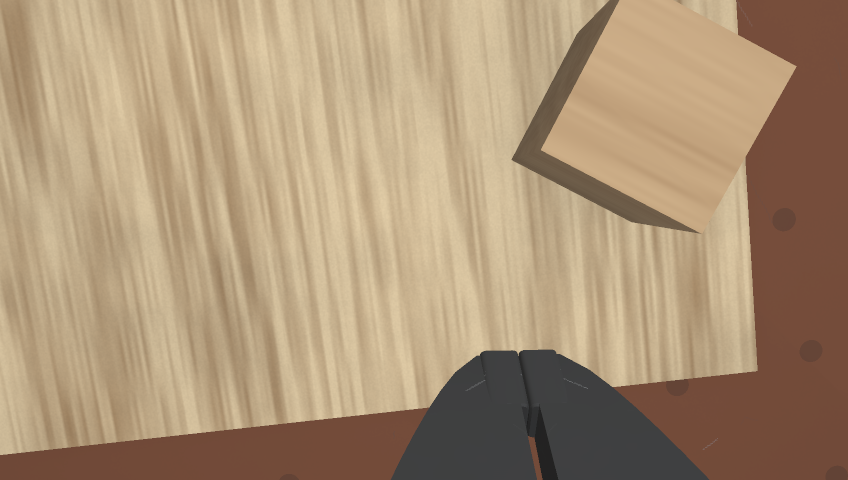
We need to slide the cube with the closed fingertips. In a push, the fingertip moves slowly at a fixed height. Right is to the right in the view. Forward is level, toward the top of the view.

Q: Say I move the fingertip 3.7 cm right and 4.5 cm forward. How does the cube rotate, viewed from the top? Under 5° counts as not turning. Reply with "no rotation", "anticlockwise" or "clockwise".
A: anticlockwise
